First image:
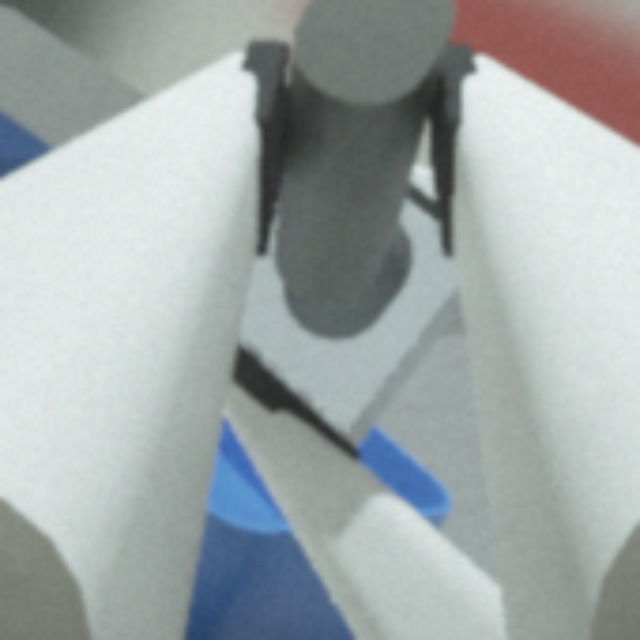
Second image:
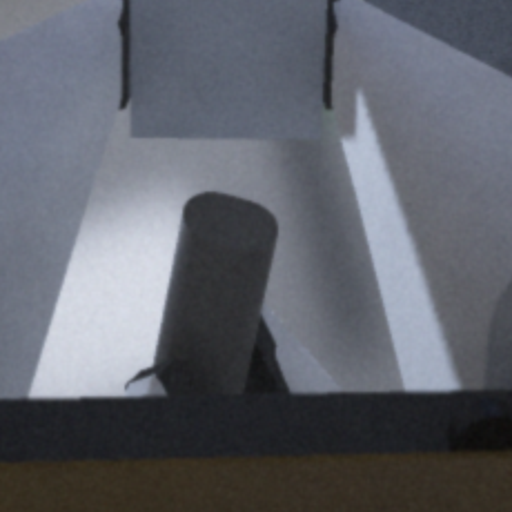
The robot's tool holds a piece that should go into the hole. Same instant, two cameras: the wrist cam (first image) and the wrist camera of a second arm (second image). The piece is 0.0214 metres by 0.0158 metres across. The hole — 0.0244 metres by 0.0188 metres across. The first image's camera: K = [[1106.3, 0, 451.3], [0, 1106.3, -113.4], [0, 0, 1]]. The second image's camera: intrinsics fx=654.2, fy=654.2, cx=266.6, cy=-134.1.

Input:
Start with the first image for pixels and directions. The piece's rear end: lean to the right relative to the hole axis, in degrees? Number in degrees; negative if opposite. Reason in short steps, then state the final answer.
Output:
Tip at (336, 237)
50 mm back along its center line: (370, 53)
If it were straight, that would be at (336, 109)
The difference has a component of 31.2 px to the right
At about 8.7 px/mm, that's 31.2 / 8.7 = 3.6 mm
Its rear end leans asin(3.6 / 50) = 4° that way, so its tip points to the left
Final answer: 4
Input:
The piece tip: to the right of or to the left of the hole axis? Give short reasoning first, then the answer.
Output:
Tip at (336, 237), hole at (348, 269)
Gap along the axis ≈ 28.3 mm
Pushed straight in, it lands at (336, 284)
Its miss has a component of 11.1 px to the left
Scale that way ≈ 5.82 px/mm
Offset = 11.1 / 5.82 = 1.9 mm
Final answer: Left
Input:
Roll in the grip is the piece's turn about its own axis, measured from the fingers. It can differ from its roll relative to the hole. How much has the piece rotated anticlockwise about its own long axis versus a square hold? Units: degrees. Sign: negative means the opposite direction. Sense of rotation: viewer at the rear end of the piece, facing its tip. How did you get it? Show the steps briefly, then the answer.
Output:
Across its tip, its midline runs from (291, 212) to (382, 262)
Square in the fingers, that would run from (283, 235) to (388, 239)
So it's rolled about 27° clockwise
Final answer: -27
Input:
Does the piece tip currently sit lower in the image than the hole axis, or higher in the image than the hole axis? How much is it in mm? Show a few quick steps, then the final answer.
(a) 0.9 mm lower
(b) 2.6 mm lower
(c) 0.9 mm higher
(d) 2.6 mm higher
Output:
Tip at (336, 237), hole at (348, 269)
Gap along the axis ≈ 28.3 mm
Pushed straight in, it lands at (336, 284)
Its miss has a component of 15.3 px toward the bottom of the picture
Scale that way ≈ 5.97 px/mm
Offset = 15.3 / 5.97 = 2.6 mm
Final answer: b
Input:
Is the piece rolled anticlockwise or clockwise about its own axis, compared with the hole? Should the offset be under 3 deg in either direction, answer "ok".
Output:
Anticlockwise
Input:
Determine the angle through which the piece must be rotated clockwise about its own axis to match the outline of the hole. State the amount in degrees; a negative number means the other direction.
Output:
11
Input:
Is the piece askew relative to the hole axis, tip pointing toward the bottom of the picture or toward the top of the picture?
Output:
Down
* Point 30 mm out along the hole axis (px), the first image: (350, 217)
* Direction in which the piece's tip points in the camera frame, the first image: [-0.16, 0.66, 0.73]
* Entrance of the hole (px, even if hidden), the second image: (218, 96)
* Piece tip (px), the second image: (230, 219)
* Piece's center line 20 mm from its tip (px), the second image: (214, 299)
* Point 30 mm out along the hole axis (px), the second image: (215, 226)
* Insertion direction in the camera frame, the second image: [0.03, -0.99, -0.13]
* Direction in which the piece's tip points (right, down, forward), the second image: [0.19, -0.97, -0.16]
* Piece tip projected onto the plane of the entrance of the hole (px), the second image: (233, 96)
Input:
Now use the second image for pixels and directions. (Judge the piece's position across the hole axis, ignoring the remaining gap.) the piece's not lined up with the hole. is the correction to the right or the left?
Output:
to the left
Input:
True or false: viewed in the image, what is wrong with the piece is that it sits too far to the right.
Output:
True
